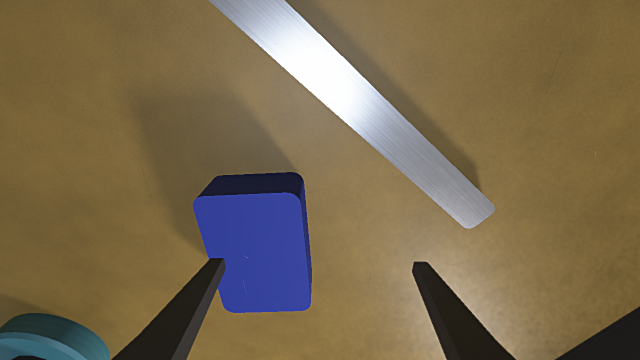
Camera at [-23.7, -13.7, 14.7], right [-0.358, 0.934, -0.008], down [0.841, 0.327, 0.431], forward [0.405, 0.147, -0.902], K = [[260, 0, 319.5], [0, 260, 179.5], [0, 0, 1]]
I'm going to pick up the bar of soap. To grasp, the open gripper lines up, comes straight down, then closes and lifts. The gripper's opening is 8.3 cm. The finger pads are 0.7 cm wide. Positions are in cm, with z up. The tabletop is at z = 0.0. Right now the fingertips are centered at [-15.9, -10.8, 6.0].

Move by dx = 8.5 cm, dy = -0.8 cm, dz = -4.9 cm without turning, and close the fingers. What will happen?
A finger catches its edge, and pushes it aside.
